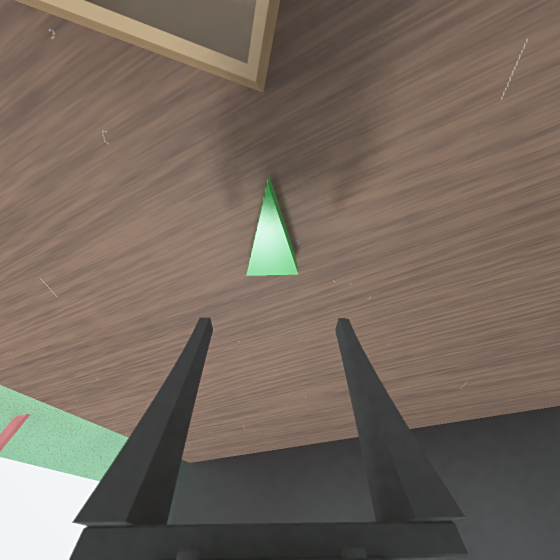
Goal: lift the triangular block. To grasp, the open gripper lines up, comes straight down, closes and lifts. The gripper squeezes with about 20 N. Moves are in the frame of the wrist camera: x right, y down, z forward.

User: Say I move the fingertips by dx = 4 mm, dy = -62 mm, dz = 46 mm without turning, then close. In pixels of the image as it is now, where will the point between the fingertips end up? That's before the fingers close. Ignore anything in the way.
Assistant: (281, 231)

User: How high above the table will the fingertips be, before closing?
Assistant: 16 mm

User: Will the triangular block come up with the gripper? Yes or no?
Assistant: Yes

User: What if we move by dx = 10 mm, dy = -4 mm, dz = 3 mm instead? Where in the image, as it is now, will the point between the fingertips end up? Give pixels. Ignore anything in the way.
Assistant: (292, 316)

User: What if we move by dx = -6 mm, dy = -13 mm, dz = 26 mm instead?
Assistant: (266, 296)

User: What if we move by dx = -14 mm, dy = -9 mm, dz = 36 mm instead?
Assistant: (257, 300)

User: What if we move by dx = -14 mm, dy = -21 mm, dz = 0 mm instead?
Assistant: (249, 286)
